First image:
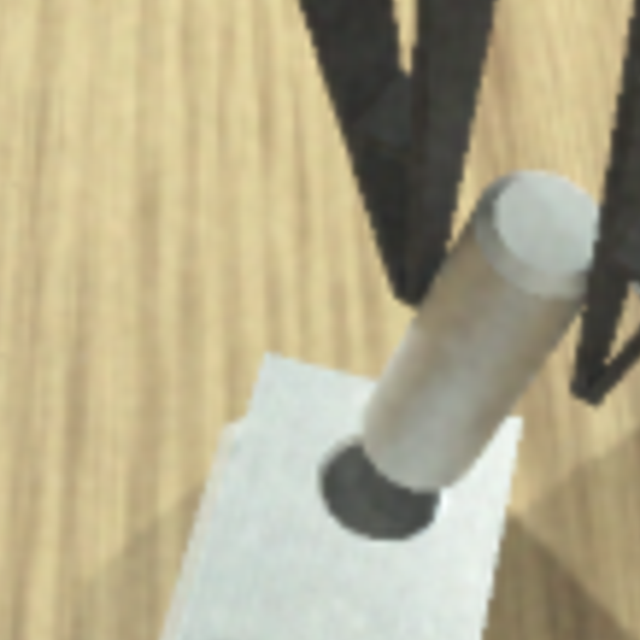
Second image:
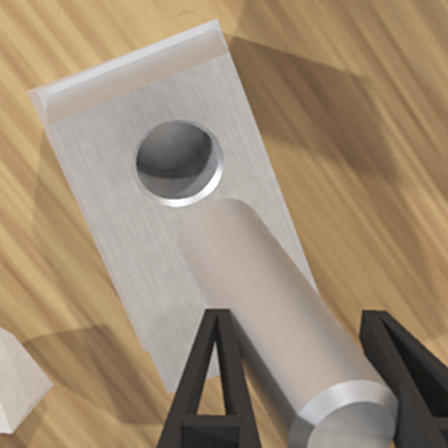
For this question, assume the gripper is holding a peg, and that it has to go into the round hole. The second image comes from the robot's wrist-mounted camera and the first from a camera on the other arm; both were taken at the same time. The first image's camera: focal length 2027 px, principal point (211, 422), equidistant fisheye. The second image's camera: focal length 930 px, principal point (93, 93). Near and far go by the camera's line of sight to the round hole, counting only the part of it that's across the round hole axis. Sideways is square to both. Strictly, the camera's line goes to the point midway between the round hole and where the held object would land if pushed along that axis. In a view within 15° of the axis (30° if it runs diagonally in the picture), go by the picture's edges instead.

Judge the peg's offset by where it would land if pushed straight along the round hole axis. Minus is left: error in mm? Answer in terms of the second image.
1.8 mm

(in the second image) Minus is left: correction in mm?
-1.8 mm

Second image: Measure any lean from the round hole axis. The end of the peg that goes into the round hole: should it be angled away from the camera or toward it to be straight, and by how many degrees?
Away from the camera, 8°

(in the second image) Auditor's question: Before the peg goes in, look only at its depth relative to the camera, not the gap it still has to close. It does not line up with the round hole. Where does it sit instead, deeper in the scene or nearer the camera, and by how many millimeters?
Deeper in the scene, 5.8 mm

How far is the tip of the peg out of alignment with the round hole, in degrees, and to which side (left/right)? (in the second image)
7 degrees, left
